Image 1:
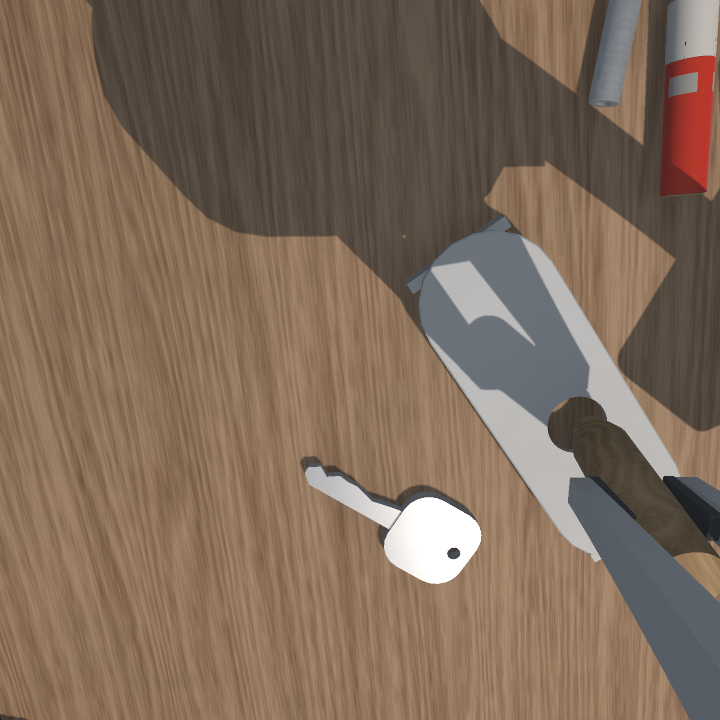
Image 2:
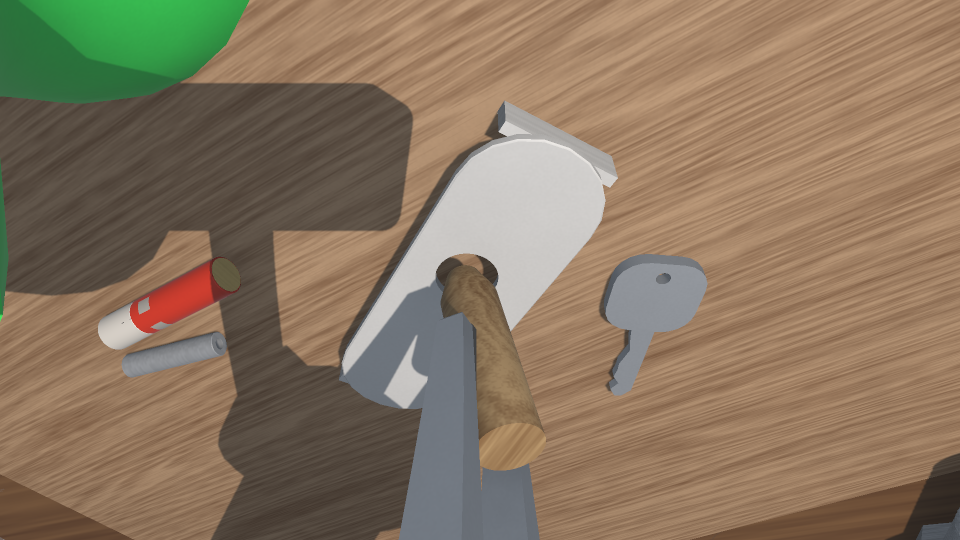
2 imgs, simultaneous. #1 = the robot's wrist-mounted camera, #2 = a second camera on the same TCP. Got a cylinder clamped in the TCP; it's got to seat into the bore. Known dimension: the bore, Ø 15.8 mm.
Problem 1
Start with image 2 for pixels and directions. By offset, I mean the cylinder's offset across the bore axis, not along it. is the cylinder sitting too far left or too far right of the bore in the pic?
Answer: too far left
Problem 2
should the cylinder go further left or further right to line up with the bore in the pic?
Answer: further right
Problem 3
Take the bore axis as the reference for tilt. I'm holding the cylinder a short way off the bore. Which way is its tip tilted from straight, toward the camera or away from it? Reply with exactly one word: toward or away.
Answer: away
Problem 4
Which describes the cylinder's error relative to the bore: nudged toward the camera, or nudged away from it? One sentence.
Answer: It's nudged toward the camera.
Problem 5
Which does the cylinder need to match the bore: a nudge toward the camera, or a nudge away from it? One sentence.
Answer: It needs a nudge away from the camera.
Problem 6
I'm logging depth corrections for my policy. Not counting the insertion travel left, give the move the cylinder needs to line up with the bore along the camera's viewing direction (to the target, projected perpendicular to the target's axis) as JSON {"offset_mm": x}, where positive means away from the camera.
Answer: {"offset_mm": 2}
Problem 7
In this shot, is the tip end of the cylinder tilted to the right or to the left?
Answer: It's tilted to the left.
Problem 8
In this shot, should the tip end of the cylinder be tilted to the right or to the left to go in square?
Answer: It should be tilted to the right.
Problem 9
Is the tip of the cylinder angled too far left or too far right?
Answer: Too far left
